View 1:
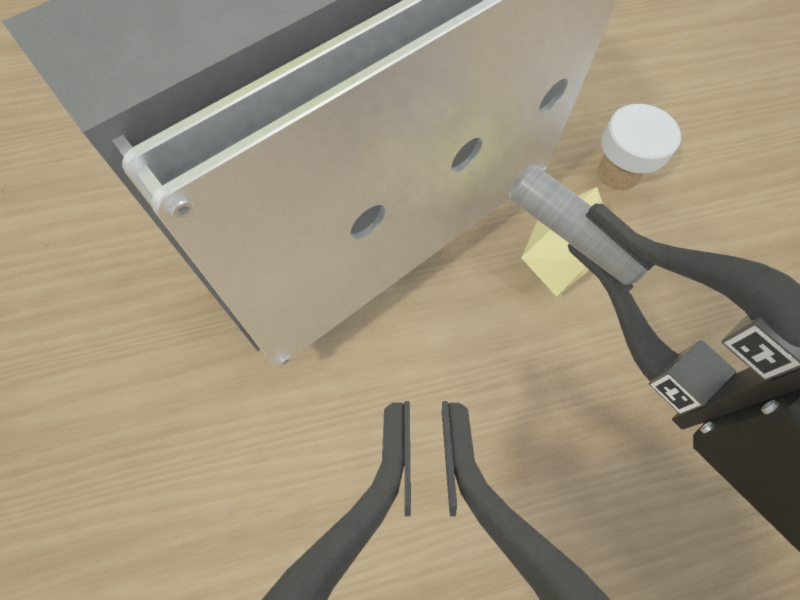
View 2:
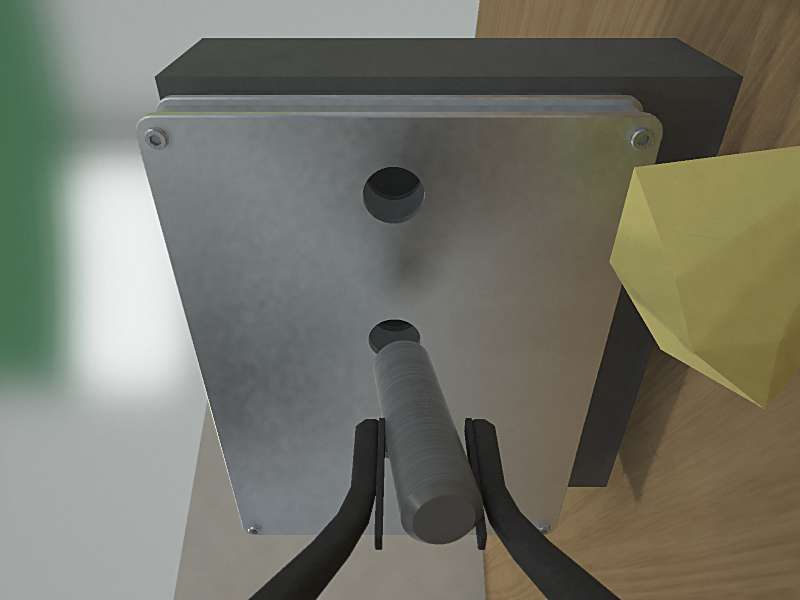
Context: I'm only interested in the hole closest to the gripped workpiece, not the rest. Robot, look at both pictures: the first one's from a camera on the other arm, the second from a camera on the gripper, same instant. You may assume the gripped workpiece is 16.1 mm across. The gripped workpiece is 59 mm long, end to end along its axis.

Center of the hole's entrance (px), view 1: (466, 155)
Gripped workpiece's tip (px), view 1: (518, 179)
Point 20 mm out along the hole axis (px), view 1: (501, 187)
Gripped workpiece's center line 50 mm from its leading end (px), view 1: (623, 256)
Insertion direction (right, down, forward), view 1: [-0.64, -0.71, 0.31]
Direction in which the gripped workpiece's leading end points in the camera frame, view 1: [-0.77, -0.62, 0.12]
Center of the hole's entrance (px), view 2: (394, 339)
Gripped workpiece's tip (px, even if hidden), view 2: (401, 362)
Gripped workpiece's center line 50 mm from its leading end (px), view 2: (435, 486)
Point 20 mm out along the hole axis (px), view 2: (394, 384)
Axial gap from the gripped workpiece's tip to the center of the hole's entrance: 20.7 mm
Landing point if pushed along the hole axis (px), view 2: (401, 317)
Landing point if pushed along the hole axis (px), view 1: (482, 147)

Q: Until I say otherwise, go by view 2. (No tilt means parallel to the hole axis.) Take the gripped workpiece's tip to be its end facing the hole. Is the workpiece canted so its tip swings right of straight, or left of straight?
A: Left

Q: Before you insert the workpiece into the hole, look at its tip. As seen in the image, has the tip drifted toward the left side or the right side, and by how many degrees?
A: The left side, 8 degrees

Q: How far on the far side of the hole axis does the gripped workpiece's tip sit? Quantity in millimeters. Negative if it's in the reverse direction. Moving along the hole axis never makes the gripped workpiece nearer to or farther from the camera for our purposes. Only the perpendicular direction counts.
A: -9.1

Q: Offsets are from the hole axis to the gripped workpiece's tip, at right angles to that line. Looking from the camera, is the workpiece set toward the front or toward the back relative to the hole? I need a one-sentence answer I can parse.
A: It is set toward the front.

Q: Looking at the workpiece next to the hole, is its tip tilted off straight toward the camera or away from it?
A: Its tip is tilted off away from the camera.

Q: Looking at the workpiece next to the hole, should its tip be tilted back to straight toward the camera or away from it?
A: Its tip should be tilted back toward the camera.
